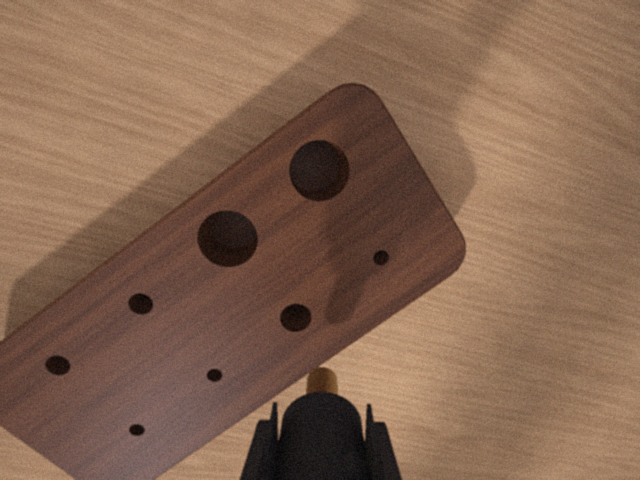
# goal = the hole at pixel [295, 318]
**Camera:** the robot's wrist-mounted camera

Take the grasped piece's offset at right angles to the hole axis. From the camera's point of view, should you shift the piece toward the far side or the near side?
The near side
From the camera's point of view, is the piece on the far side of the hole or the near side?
The far side
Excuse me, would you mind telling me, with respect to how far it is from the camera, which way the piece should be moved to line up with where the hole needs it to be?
Nearer the camera
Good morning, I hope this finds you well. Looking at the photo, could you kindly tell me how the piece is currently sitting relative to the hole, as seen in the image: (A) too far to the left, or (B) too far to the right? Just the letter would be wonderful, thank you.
B
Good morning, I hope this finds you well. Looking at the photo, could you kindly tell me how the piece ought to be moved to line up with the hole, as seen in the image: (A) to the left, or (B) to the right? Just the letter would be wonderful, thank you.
A
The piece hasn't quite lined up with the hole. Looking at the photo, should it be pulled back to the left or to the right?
It should be pulled back to the left.
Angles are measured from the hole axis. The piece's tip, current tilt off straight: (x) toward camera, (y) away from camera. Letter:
y
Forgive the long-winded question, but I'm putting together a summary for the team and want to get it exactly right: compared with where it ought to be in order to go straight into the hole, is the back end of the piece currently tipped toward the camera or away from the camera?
Toward
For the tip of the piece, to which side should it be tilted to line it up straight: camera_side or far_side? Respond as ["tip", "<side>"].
["tip", "camera_side"]
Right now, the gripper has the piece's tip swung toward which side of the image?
Right
